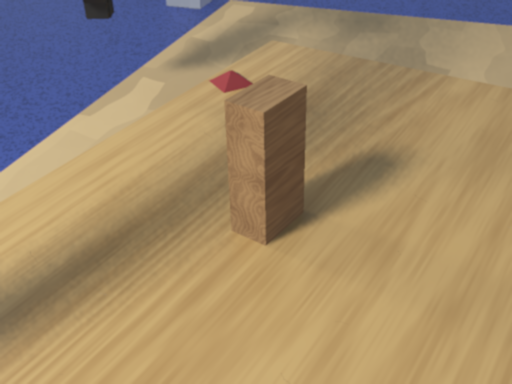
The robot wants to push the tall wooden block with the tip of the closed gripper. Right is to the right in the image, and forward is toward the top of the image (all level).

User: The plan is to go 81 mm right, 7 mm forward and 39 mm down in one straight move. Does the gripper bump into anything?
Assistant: No
